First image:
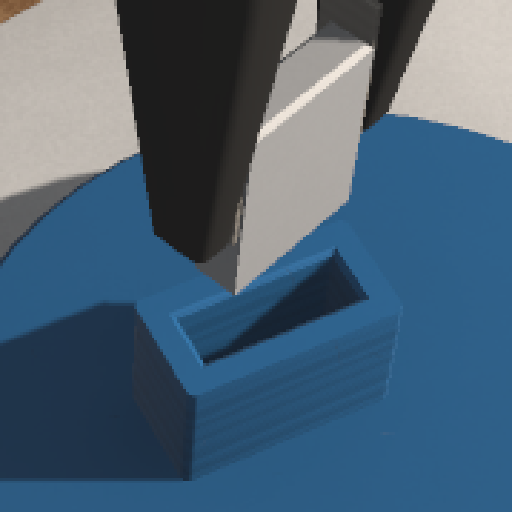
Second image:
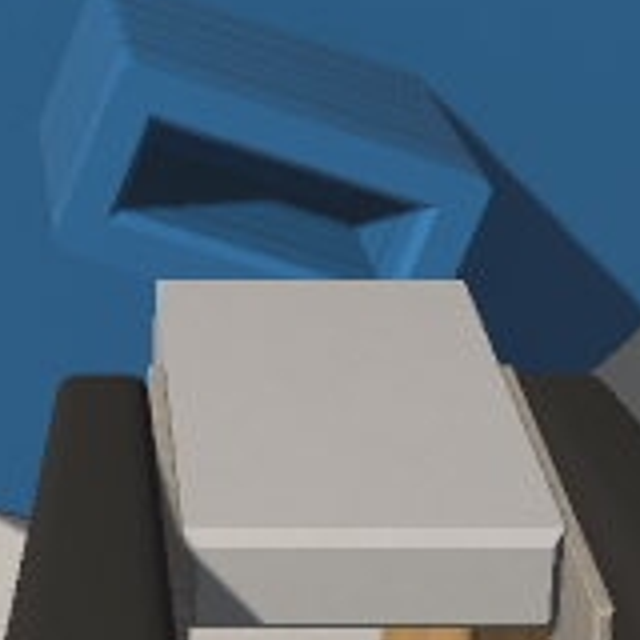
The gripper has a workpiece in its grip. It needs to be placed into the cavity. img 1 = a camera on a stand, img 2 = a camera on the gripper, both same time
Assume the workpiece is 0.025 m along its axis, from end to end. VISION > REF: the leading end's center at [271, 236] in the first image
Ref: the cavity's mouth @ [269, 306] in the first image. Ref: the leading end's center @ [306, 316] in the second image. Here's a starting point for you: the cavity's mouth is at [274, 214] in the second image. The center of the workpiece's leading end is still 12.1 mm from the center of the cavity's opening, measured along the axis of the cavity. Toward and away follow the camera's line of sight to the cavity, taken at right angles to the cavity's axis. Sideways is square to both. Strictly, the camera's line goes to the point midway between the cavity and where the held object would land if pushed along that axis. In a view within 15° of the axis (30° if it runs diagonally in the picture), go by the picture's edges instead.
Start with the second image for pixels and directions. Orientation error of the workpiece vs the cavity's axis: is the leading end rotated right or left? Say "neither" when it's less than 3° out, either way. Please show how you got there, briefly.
Leading end at [306, 316]
20 mm back along its center line: [358, 521]
If it were straight, that would be at [382, 512]
The difference has a component of 26.0 px left
At about 19.34 px/mm, that's 26.0 / 19.34 = 1.3 mm
Its rear end leans asin(1.3 / 20) = 4° that way, so its leading end points right
Answer: Right

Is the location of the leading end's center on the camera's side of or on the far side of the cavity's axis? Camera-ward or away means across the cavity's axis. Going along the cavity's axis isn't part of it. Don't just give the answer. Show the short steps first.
The second image: leading end at [306, 316], cavity at [274, 214]
The first image: leading end at [271, 236], cavity at [269, 306]
Let g be the gap along the axis, d the offset away from the second image's camera, and s the offset to the right in the second image
s ≈ -0.4 mm
In the second image it looks 6.4 mm out along the axis: 0.47 g + 0.88 d = 6.4
In the first image it looks -0.6 mm across the axis (right is positive): -0.97 d - 0.26 s = -0.6
Solving: g = 12.3 mm, d = 0.7 mm
Answer: Far side

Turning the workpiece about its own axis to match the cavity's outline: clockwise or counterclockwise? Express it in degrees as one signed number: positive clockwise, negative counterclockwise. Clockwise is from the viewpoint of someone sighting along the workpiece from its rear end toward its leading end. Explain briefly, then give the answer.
Across its leading end, its midline runs from [165, 316] to [447, 316]
Matched to the cavity, that would run from [175, 272] to [436, 360]
So it's rolled about 20° counterclockwise
Answer: +20

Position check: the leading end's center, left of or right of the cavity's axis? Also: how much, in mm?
Left, 0.4 mm
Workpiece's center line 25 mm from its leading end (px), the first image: [293, 77]
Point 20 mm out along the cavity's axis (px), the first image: [281, 198]
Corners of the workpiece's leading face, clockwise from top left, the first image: [203, 270], [308, 182], [338, 204], [233, 292]
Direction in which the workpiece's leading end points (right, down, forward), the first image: [-0.03, 0.60, 0.80]
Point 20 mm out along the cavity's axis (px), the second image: [336, 372]
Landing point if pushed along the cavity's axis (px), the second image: [271, 225]
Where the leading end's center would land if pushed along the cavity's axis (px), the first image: [264, 301]

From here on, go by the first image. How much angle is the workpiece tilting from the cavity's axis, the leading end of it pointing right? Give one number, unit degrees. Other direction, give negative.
-1

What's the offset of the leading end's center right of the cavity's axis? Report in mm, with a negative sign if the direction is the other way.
-0.6
